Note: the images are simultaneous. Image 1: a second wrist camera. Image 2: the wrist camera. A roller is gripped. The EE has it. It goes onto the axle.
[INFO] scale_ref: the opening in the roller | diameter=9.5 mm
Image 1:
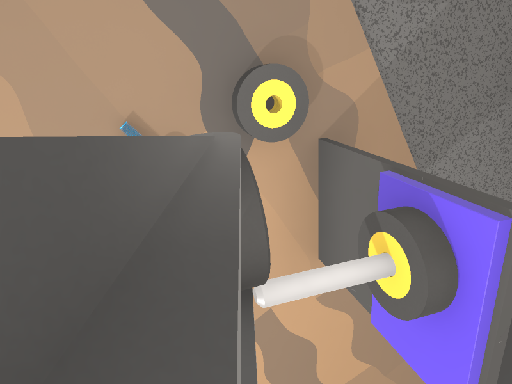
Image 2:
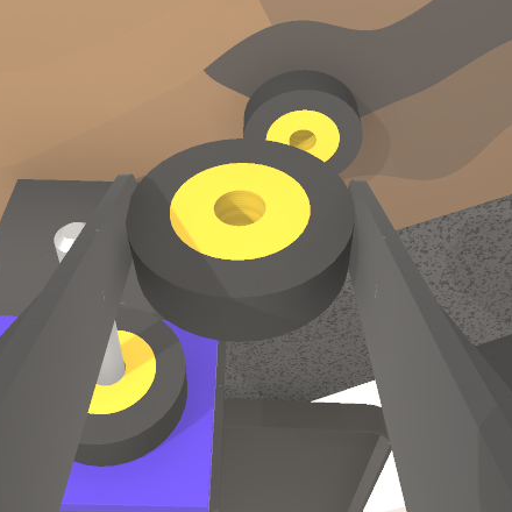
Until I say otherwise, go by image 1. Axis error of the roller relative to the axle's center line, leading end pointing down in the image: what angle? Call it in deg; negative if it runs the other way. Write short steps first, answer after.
Leading end at [247, 212]
10 mm back along its center line: [213, 219]
If it were straight, that would be at [213, 218]
The difference has a component of 1.5 px down in the image
At about 3.53 px/mm, that's 1.5 / 3.53 = 0.4 mm
Its back end leans asin(0.4 / 10) = 2° that way, so its leading end points up in the image
Answer: -2
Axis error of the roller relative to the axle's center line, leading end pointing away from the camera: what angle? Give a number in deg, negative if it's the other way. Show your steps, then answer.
Leading end at [247, 212]
10 mm back along its center line: [213, 219]
If it were straight, that would be at [213, 218]
The difference has a component of 0.2 px away from the camera
At about 0.62 px/mm, that's 0.2 / 0.62 = 0.3 mm
Its back end leans asin(0.3 / 10) = 2° that way, so its leading end points towards the camera
Answer: -2
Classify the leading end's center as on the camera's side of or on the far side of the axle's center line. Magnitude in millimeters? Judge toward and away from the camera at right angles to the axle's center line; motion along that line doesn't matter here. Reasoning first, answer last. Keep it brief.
Image 1: leading end at [247, 212], axle at [255, 296]
Image 2: leading end at [242, 255], axle at [74, 230]
Let g be the gap along the axis, d the offset away from image 1's camera, and s the offset downward in image 1
s ≈ -25.8 mm
In image 1 it looks -3.0 mm out along the axis: 0.98 g + 0.19 d + 0.02 s = -3.0
In image 2 it looks -12.2 mm out along the axis: 0.72 g + 0.69 d - 0.12 s = -12.2
Solving: g = 2.2 mm, d = -24.5 mm
Answer: Camera's side, 24.5 mm
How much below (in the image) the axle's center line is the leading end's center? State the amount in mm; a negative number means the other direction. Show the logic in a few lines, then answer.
Leading end at [247, 212], axle at [255, 296]
Gap along the axis ≈ 2.1 mm
Pushed straight on, it lands at [254, 211]
Its miss has a component of 82.7 px up in the image
Scale that way ≈ 3.21 px/mm
Offset = 82.7 / 3.21 = 25.8 mm
Answer: -25.8
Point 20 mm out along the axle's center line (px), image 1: [197, 309]
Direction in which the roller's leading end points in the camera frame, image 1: [0.95, -0.20, 0.23]
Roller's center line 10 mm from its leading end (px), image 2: [240, 218]
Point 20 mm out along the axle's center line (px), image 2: [55, 155]
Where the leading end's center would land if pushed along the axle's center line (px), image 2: [241, 262]
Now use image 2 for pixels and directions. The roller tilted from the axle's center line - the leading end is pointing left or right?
Right
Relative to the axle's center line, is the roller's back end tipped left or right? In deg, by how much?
Left, 3 deg
